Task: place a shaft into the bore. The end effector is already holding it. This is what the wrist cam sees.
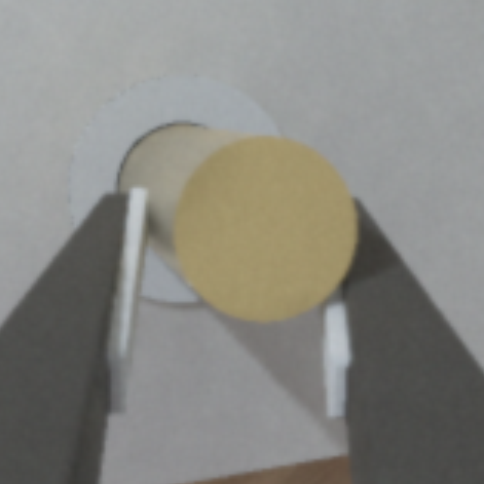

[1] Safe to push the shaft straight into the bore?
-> Yes. It's lined up and straight, so slide it straight in.
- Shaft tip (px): (183, 189)
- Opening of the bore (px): (182, 188)
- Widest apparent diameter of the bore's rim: 134 px
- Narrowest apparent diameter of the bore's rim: 131 px
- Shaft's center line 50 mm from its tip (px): (242, 217)
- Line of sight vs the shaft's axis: 7 degrees
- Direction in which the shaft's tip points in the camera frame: [-0.16, 0.02, 0.99]
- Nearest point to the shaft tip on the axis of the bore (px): (184, 189)
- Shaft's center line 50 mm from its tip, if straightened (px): (241, 217)
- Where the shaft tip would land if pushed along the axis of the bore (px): (182, 188)
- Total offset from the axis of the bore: 0 mm
